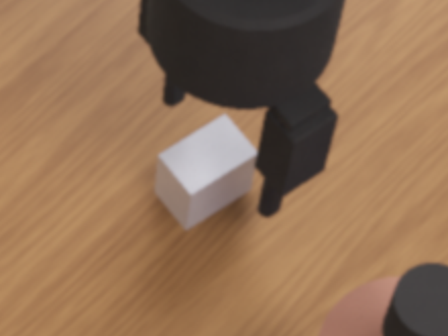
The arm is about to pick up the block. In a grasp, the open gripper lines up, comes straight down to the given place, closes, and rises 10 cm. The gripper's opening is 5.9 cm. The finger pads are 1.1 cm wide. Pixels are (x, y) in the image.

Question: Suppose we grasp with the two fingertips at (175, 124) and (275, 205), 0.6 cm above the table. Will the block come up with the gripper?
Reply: Yes
